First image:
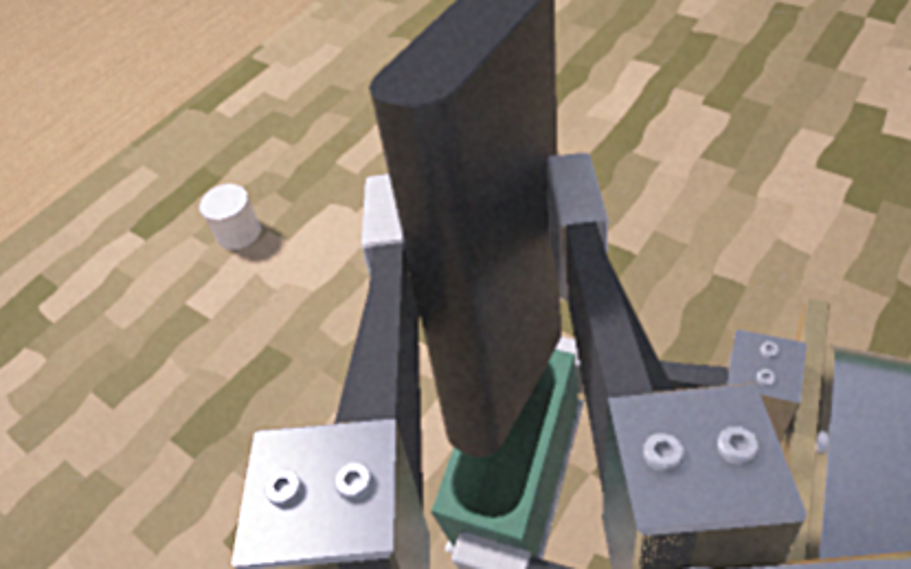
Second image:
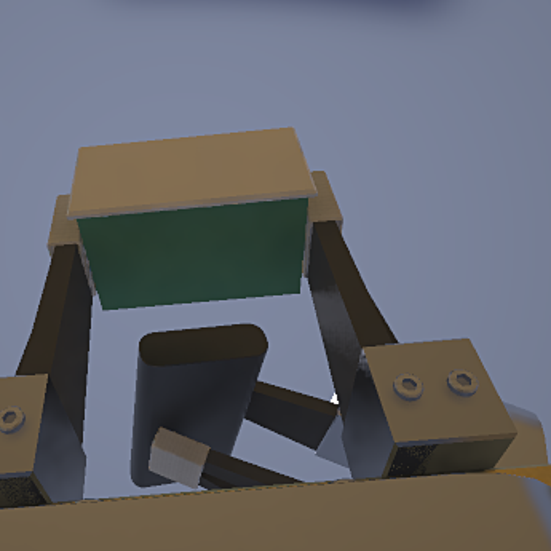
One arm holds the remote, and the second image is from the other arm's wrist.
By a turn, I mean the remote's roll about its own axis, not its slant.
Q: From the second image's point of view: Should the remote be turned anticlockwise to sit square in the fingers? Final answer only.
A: no
